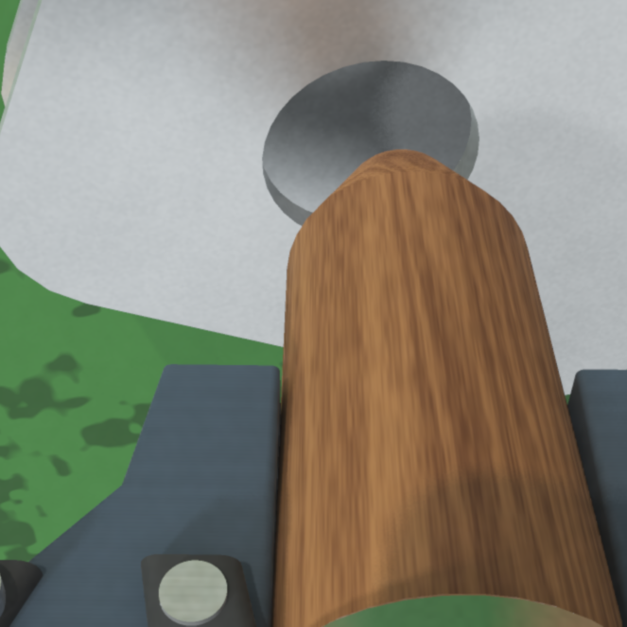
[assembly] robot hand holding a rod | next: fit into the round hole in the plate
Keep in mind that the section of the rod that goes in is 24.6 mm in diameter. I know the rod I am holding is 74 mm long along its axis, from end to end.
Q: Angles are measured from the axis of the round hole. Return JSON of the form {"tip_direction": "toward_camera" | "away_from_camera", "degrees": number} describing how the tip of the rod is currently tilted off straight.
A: {"tip_direction": "away_from_camera", "degrees": 7.1}
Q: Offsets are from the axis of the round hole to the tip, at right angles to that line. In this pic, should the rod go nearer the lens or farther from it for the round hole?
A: Farther
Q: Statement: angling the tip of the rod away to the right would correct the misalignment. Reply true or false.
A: false
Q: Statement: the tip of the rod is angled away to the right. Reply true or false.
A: true
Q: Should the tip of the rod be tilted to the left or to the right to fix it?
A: The tip should be tilted to the left.
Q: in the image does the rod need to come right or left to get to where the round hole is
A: left
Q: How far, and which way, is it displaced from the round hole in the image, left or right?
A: 2 mm right
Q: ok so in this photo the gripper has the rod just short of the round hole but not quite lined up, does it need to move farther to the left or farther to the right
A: farther to the left
